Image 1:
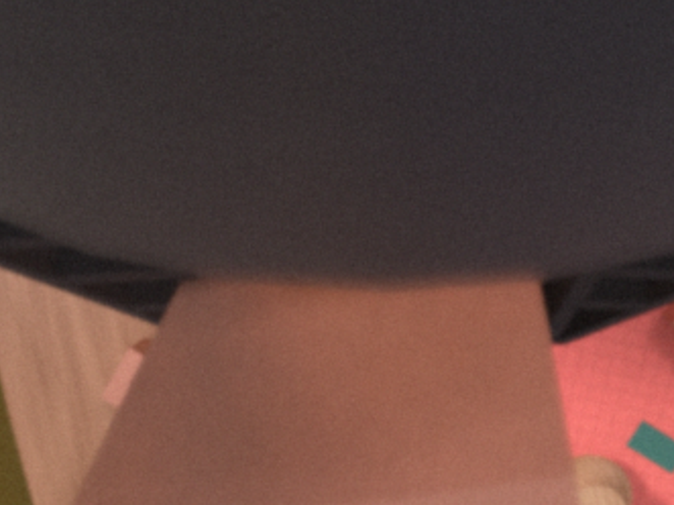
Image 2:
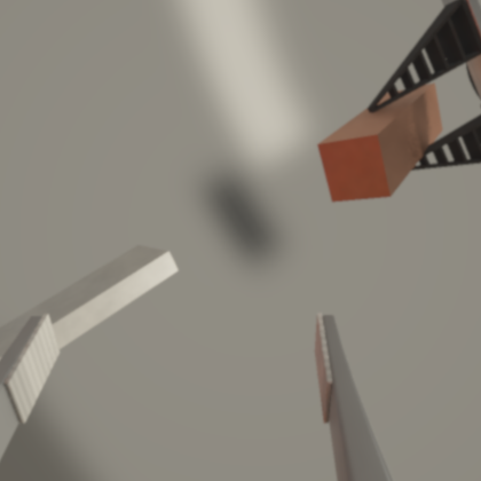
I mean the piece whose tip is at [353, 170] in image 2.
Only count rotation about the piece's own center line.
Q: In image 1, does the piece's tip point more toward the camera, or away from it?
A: Away
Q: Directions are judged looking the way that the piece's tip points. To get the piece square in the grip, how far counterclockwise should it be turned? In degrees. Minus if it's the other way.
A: -12.1
